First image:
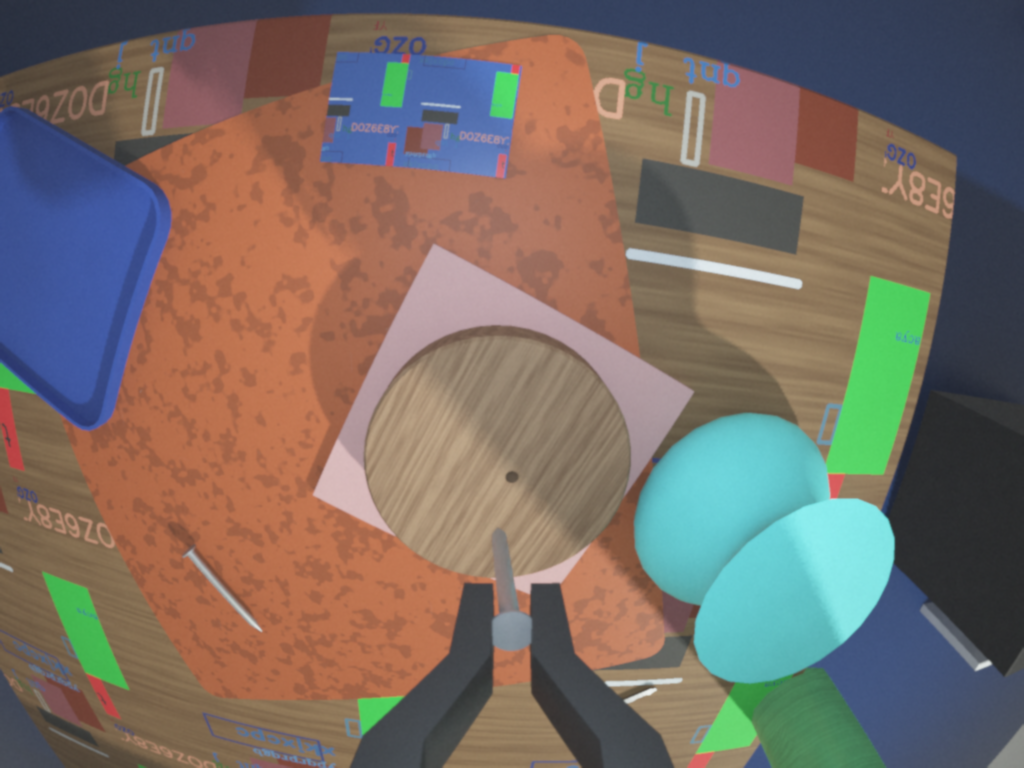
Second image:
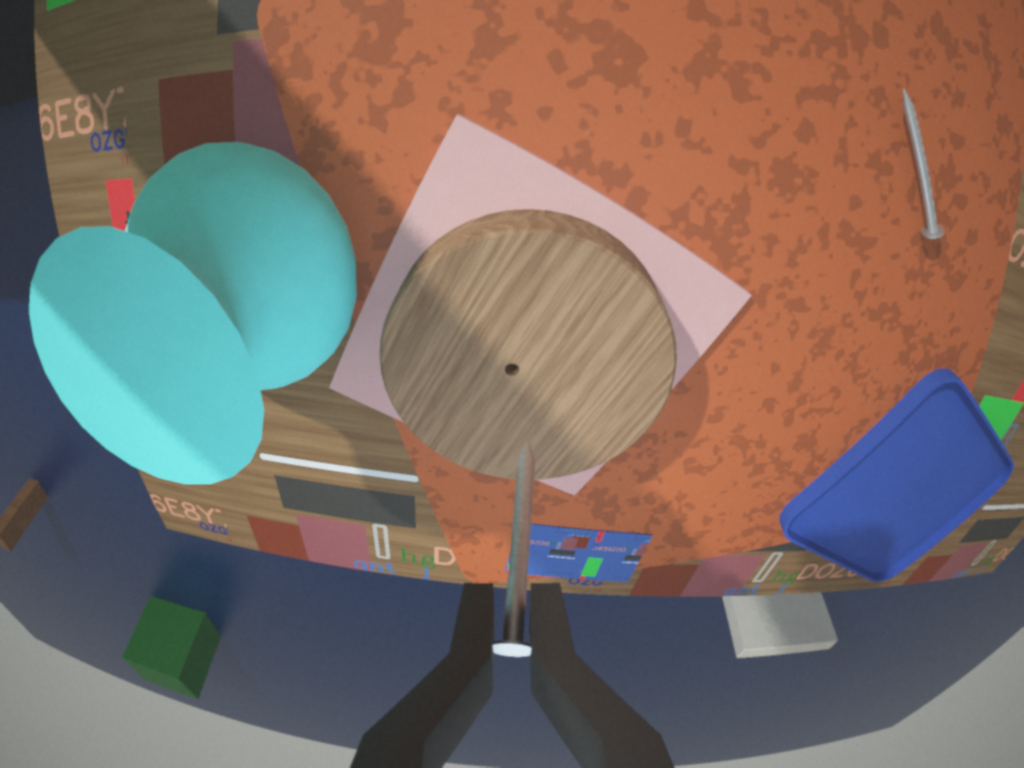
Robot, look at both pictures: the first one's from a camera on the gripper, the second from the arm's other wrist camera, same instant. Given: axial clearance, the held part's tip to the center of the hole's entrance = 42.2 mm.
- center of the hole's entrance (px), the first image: [511, 477]
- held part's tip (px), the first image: [497, 528]
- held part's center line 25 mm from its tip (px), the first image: [501, 556]
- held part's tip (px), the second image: [527, 441]
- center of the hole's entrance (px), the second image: [512, 369]
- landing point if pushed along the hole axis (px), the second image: [529, 369]
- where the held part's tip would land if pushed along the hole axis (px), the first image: [496, 477]

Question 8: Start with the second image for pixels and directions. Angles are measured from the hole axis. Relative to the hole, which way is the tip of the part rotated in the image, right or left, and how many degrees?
Right, 2 degrees

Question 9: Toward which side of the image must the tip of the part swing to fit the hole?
Left

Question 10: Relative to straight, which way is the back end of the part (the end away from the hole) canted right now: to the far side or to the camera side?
Far side

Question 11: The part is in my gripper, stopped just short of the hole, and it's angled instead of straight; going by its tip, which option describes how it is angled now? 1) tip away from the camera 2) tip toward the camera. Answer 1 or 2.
2

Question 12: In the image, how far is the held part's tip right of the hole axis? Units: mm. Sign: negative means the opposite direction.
6.7
